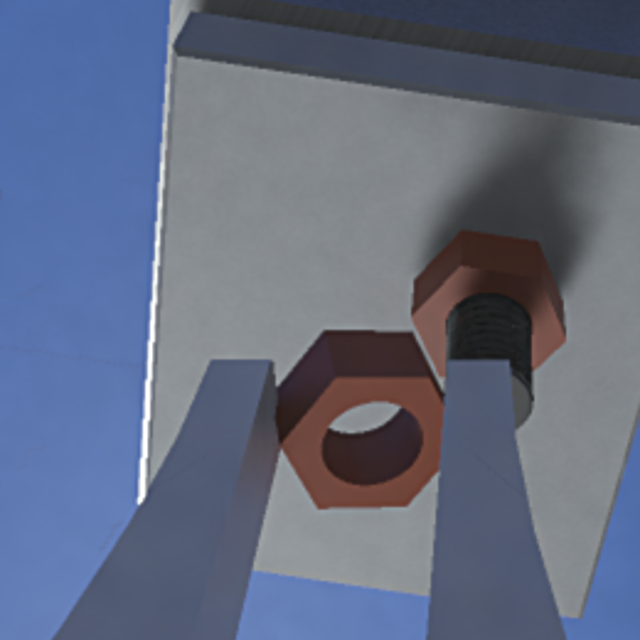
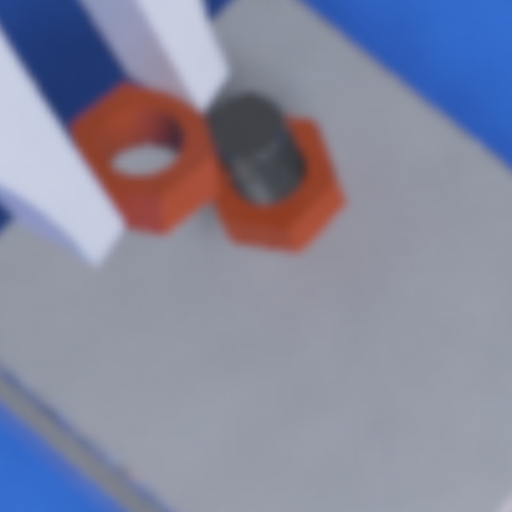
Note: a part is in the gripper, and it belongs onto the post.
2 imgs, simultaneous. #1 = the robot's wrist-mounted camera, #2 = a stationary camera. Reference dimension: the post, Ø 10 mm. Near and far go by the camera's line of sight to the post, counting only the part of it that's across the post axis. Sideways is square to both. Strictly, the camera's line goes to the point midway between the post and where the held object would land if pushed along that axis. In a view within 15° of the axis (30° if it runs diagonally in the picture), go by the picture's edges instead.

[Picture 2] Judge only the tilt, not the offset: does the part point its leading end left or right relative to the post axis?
left
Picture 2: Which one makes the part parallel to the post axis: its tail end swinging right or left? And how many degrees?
left, 12.3°
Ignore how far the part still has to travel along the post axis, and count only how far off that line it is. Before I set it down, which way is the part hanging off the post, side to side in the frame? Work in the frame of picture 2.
Left
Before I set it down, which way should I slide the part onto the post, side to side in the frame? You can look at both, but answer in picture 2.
Right
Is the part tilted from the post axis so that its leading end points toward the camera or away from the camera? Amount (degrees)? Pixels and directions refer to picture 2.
toward, 7.5°
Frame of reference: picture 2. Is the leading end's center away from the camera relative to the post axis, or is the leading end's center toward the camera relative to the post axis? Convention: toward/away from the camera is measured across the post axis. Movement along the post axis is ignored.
toward
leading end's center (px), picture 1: (358, 393)
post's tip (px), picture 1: (488, 403)
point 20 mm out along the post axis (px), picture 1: (488, 535)
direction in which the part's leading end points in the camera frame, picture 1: [-0.19, -0.46, 0.87]
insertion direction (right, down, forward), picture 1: [0.06, -0.48, 0.88]
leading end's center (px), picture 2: (147, 180)
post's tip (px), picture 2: (246, 126)
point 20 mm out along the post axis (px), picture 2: (213, 59)
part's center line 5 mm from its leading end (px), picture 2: (144, 156)
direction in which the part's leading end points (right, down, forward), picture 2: [-0.10, 0.55, 0.83]
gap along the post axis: 4.6 mm
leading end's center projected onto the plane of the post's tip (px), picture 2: (155, 194)
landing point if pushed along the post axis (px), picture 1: (362, 366)
